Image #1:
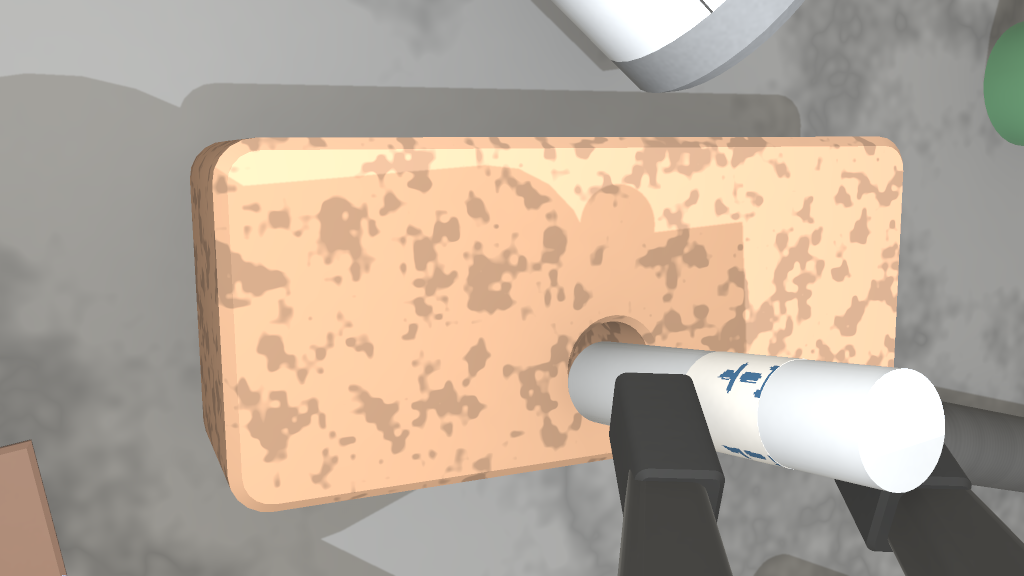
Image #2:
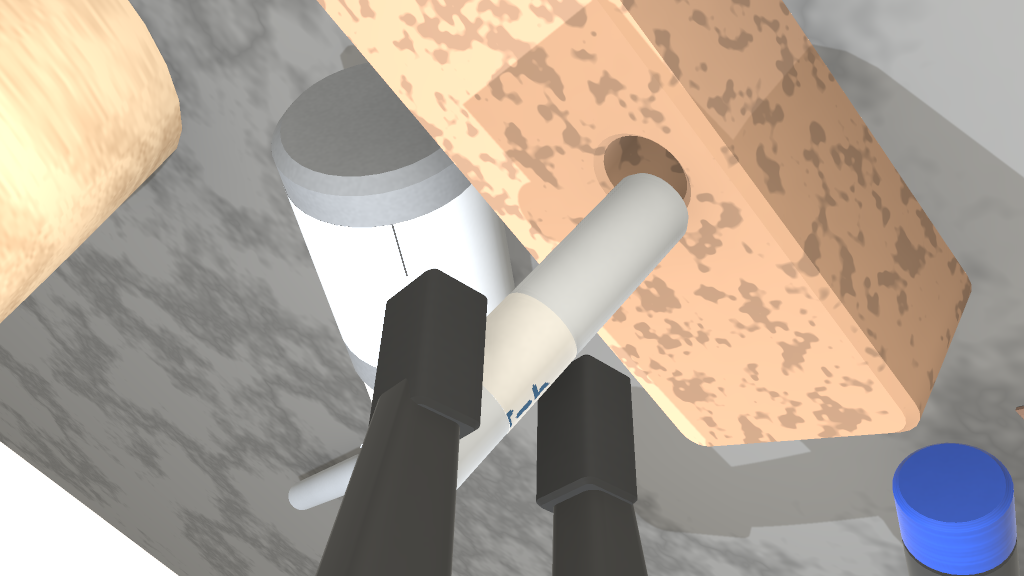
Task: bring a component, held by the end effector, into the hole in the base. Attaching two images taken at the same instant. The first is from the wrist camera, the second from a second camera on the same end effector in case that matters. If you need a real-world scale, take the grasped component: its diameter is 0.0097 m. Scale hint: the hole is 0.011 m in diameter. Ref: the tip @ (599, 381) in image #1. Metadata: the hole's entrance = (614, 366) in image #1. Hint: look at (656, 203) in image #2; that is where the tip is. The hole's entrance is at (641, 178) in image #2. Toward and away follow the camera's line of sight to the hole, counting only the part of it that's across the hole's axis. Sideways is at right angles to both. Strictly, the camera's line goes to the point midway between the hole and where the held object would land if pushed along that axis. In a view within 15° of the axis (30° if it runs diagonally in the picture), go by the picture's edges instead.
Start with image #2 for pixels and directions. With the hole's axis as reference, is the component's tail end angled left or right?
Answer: Left
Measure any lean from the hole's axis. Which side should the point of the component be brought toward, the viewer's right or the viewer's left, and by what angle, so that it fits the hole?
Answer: The viewer's left, 6°
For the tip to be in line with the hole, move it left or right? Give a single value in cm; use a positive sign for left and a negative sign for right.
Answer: 0.32
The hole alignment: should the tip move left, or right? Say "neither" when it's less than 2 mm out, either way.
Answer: Left
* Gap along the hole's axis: 0.16 cm
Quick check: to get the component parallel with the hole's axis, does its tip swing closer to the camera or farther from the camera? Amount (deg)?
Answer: 5° farther
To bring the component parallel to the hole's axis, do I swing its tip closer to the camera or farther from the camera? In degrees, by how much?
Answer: 5° farther
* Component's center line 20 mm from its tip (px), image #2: (552, 314)
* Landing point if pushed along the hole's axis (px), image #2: (662, 195)
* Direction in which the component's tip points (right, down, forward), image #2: [0.63, -0.64, 0.45]
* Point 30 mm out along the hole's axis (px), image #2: (507, 355)
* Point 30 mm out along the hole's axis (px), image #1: (773, 430)
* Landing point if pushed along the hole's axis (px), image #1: (592, 378)
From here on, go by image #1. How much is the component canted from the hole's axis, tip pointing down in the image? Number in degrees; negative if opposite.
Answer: 8
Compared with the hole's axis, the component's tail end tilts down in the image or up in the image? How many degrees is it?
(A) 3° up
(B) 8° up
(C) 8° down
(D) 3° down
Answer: B
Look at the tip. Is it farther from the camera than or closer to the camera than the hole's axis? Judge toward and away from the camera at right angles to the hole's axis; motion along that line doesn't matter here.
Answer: Closer
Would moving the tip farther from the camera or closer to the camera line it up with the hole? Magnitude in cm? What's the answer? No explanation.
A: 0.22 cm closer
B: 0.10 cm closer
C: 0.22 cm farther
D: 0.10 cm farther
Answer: C
